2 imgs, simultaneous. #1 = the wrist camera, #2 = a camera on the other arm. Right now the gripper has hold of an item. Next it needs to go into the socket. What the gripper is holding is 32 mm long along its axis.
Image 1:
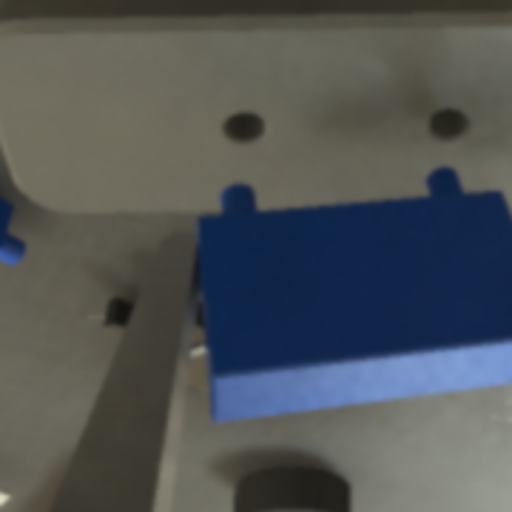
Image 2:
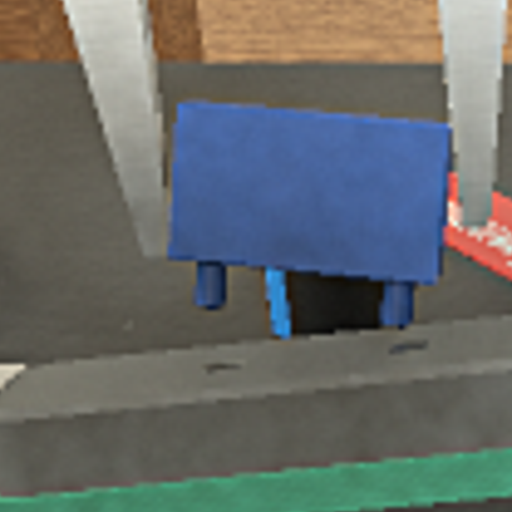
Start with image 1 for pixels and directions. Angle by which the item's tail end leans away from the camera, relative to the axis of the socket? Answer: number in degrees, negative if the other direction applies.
-1
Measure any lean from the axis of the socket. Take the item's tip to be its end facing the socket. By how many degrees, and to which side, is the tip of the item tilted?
11° to the left
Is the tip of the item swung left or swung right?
It's swung left.
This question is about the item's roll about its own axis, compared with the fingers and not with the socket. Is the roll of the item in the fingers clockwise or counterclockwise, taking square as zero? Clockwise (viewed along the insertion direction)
Clockwise
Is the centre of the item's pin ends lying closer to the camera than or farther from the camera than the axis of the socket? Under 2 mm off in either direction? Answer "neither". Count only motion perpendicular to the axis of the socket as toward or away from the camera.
Farther
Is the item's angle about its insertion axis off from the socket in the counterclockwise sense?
No.
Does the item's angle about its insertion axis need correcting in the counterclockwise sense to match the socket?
Yes.
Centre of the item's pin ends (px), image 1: [341, 183]
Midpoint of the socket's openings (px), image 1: [347, 127]
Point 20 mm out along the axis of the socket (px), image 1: [346, 234]
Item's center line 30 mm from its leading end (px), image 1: [385, 362]
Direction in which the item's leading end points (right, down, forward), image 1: [-0.20, -0.61, 0.76]
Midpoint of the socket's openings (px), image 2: [315, 356]
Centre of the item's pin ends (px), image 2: [302, 316]
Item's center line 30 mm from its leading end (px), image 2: [316, 127]
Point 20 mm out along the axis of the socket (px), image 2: [300, 234]
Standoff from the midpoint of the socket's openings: 7.3 mm
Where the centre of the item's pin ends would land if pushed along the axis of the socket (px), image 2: [307, 361]
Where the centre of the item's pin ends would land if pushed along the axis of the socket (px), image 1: [341, 147]
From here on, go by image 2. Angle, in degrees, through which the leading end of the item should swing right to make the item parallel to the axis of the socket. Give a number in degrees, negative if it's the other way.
11
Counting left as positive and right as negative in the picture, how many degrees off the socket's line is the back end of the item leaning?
-11°
